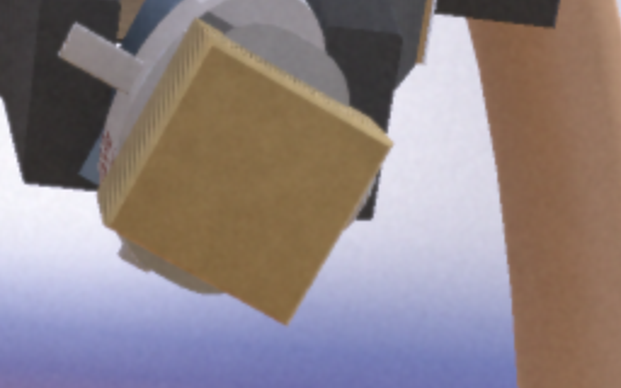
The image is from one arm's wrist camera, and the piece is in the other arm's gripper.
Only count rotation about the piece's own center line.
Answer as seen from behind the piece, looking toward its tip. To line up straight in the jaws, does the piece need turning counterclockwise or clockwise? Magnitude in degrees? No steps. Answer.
Clockwise, 22.9°
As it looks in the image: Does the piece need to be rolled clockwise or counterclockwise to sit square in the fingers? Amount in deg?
Counterclockwise, 22.9°
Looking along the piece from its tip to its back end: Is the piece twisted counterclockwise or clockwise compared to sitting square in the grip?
Clockwise
